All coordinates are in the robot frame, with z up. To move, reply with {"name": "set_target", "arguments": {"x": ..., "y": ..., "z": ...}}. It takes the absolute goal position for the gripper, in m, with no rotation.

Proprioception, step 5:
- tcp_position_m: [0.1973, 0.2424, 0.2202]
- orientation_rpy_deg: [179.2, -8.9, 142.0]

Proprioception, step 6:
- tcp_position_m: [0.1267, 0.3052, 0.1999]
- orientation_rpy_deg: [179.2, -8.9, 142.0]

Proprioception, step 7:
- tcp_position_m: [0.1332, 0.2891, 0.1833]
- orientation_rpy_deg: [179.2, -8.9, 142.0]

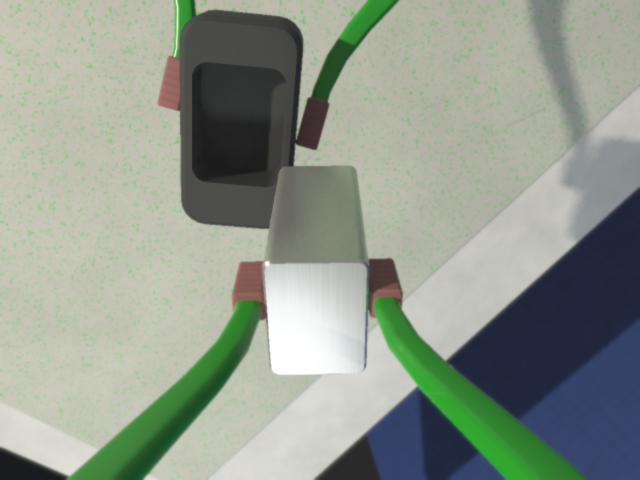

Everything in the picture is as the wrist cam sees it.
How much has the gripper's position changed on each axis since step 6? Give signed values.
[0.0065, -0.0161, -0.0166]
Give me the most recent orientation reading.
[179.2, -8.9, 142.0]
